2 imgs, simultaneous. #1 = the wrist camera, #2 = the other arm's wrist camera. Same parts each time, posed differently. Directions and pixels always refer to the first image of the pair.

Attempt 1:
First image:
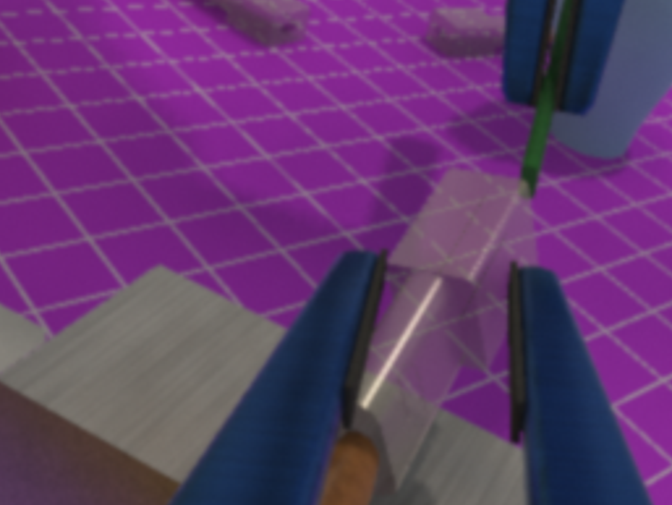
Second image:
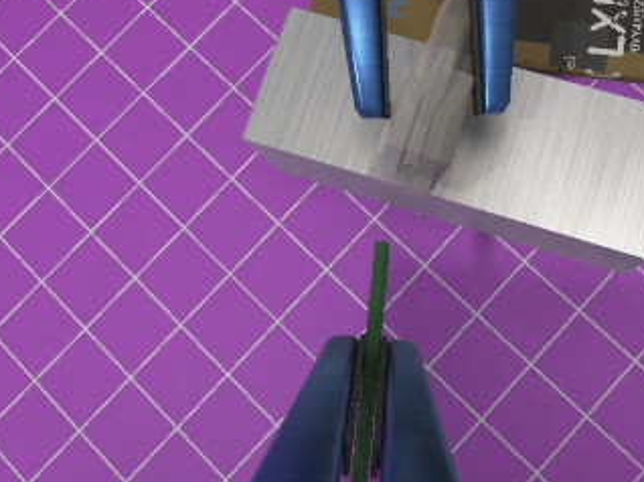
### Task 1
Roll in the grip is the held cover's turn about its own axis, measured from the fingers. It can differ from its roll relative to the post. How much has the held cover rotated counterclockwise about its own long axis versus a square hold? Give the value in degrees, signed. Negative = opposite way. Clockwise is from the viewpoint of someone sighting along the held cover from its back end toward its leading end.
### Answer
13
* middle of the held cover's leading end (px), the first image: x=494, y=217
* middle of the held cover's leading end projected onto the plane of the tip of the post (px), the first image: x=510, y=156
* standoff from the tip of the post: 12 mm

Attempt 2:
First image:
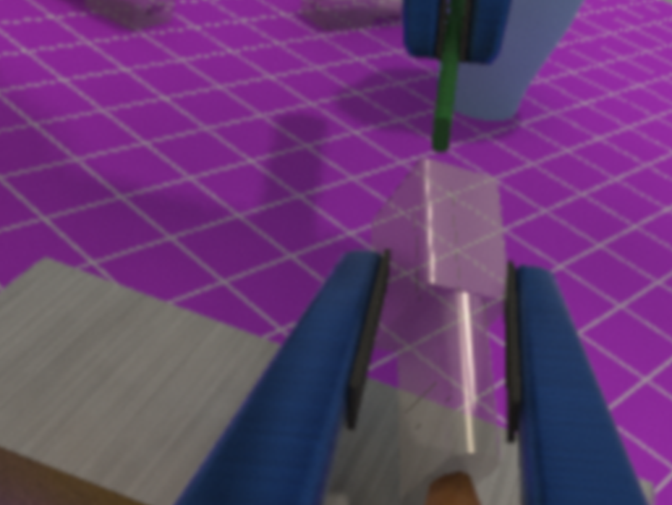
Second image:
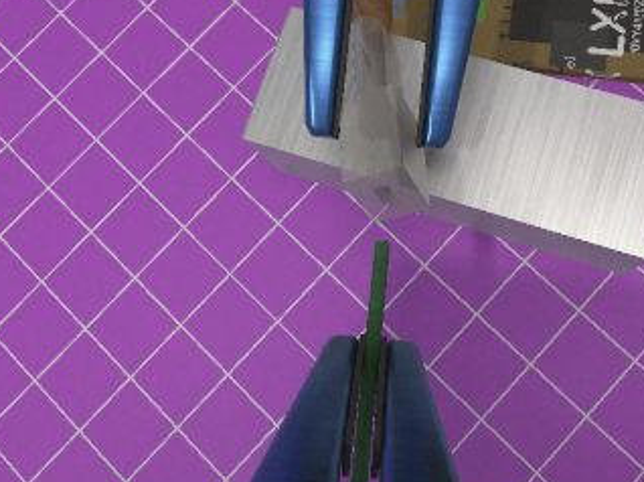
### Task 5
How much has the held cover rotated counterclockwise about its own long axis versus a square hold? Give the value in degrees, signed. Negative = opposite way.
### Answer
-25
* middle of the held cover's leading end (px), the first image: x=433, y=200
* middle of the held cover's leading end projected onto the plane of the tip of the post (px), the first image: x=440, y=146
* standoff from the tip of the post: 11 mm
